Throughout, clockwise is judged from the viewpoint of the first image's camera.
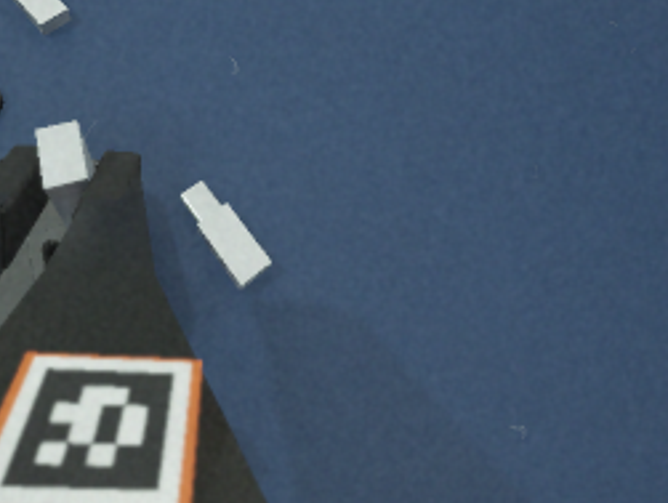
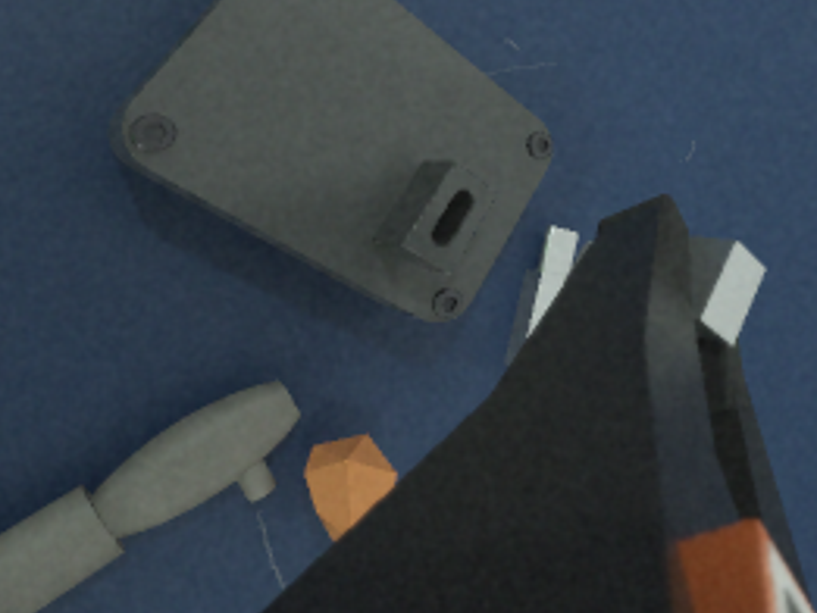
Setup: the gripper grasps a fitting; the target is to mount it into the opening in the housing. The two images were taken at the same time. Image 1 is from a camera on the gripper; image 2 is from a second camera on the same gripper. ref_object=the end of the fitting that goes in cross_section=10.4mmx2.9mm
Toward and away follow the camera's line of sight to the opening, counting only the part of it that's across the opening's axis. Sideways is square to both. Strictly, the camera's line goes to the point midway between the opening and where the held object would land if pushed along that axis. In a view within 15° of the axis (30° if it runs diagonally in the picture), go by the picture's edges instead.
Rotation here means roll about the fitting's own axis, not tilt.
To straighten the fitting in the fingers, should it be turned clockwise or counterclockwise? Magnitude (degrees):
Clockwise, 19.2 degrees
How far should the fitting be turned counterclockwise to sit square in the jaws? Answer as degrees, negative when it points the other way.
-19.2
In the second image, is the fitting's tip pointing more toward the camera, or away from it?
Away
